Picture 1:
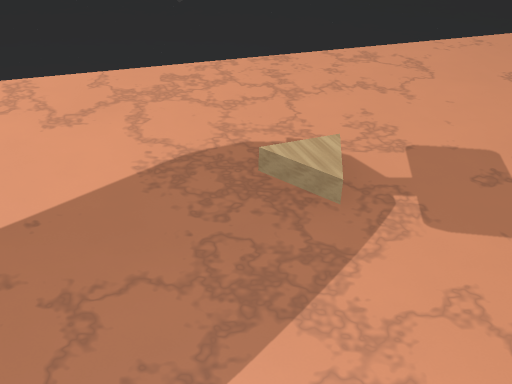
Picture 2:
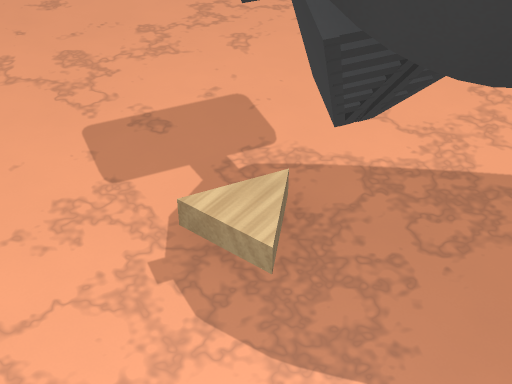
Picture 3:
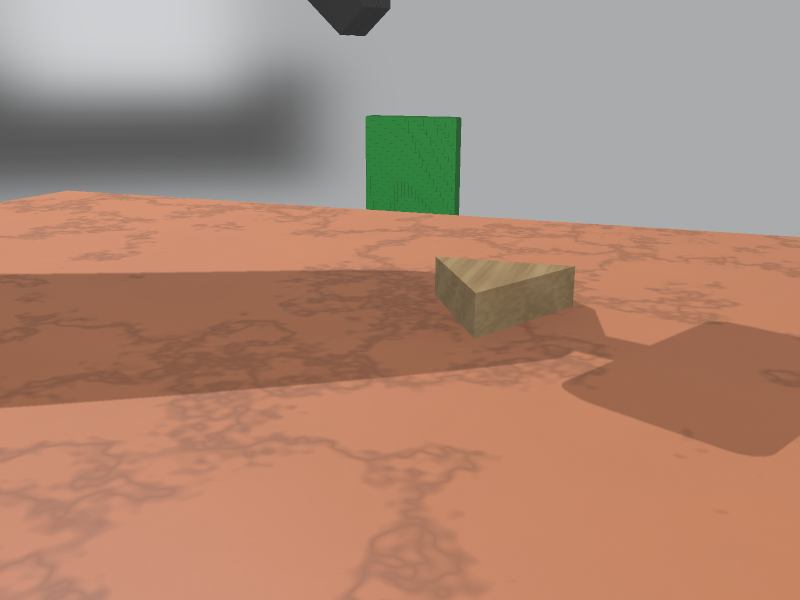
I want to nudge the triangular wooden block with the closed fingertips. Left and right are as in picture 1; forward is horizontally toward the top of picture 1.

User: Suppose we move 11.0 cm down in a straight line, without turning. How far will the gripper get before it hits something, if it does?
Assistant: About 8.8 cm
